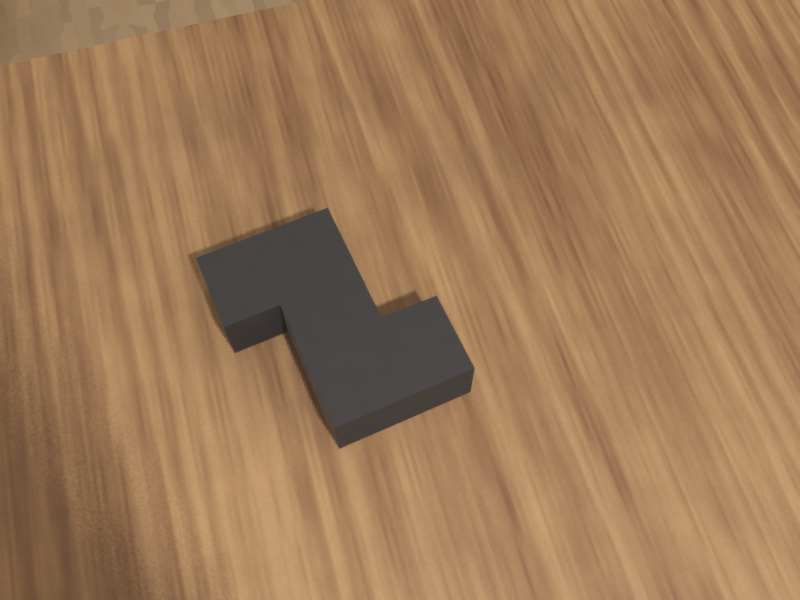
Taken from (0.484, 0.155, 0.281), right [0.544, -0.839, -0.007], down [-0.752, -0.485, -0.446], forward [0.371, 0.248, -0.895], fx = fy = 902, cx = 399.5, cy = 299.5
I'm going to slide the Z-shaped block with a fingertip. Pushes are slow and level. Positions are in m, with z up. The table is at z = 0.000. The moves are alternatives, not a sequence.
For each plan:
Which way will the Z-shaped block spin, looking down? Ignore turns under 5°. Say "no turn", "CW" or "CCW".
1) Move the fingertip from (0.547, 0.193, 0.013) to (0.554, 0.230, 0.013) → CW
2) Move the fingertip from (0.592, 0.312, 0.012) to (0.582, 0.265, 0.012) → no turn
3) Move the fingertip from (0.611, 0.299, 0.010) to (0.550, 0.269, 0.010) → CCW
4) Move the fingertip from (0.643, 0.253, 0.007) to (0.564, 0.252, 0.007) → CCW
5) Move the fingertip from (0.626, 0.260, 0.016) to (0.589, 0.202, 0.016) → CW
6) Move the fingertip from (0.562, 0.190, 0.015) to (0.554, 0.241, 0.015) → CW
